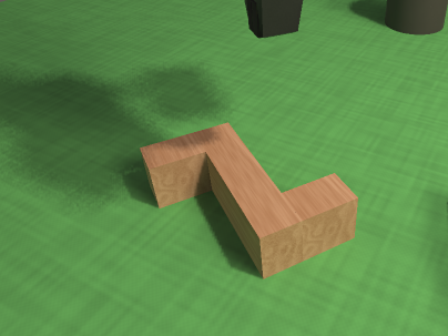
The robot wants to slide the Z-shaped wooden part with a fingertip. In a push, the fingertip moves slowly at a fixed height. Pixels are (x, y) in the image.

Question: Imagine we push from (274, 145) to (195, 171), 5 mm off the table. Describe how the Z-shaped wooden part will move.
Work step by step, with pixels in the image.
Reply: In the image, it goes mostly left.
The center of mass is at (243, 191). Projected to the push's height, it's at (245, 204).
The push's line passes above the center of mass.
Pushing left, above the center of mass, turns it counterclockwise.
Answer: It slides, and turns counterclockwise by about 30° (seen from above).
